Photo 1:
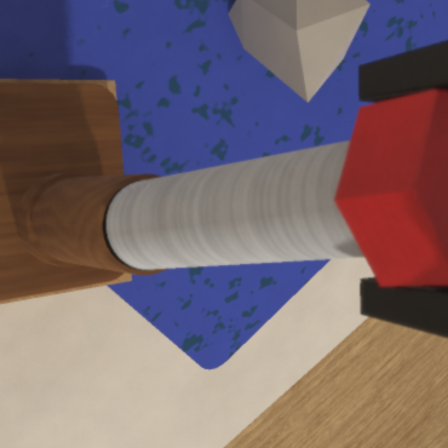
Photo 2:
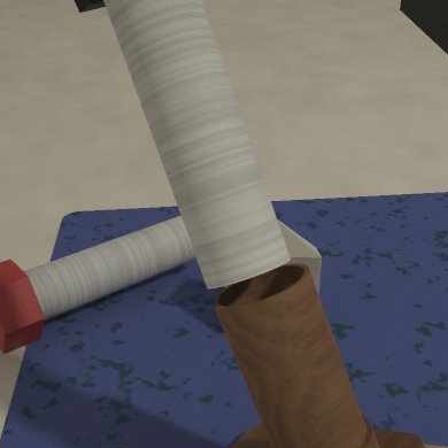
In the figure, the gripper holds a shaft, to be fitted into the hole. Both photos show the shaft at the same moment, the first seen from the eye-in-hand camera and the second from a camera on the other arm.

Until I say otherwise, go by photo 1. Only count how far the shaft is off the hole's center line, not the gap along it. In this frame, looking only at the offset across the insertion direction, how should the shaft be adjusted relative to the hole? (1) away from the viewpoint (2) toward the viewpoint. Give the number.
1
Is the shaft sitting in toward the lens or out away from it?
in
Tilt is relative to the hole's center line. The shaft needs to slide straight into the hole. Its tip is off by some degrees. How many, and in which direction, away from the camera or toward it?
6 degrees, toward the camera.
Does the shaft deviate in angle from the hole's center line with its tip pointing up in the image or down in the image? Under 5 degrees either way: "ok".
down
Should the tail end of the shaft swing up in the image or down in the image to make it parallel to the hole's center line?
down
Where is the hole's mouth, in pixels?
[147, 224]
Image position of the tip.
[147, 224]
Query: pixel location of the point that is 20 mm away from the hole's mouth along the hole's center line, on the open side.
[176, 226]
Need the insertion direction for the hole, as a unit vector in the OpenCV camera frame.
[-0.68, 0.01, 0.73]
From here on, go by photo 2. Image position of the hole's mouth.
[260, 285]
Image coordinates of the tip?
[248, 273]
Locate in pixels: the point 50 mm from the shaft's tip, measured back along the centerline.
[196, 123]
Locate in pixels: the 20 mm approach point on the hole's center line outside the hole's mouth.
[238, 229]
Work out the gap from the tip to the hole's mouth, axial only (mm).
5.7 mm
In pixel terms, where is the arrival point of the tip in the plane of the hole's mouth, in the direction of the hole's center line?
[254, 289]
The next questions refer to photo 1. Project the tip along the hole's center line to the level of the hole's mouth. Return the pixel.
[139, 224]
